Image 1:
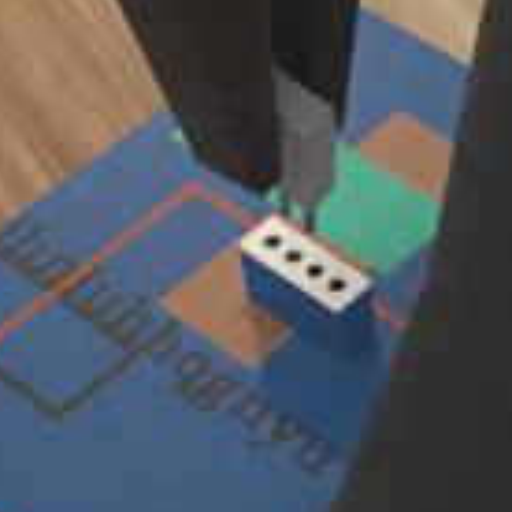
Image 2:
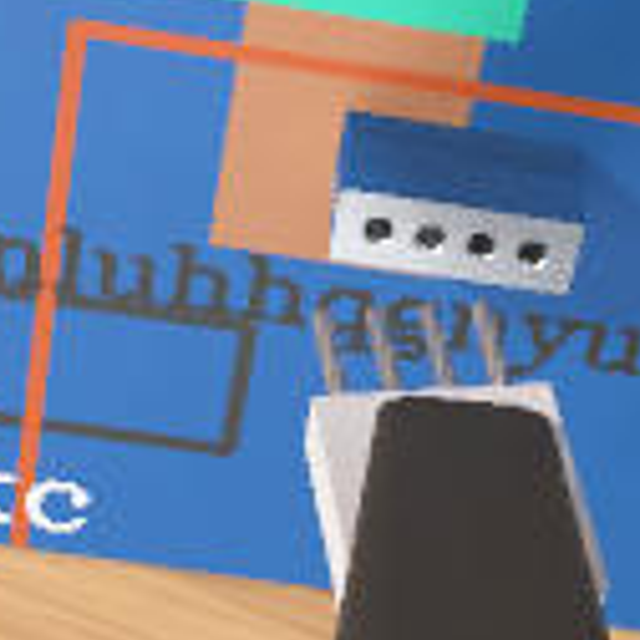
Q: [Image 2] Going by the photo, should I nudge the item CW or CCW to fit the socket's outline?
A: Nudge it 3° CW.
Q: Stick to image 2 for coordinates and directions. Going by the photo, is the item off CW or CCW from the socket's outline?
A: It's off 3° CCW.
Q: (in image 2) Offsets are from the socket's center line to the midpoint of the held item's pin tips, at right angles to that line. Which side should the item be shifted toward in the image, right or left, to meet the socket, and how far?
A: Right, 4 mm
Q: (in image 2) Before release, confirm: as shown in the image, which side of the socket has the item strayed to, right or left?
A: Left
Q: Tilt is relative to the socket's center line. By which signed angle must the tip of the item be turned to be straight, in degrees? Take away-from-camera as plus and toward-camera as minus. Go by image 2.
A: +9°
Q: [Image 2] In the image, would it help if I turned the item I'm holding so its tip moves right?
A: Yes
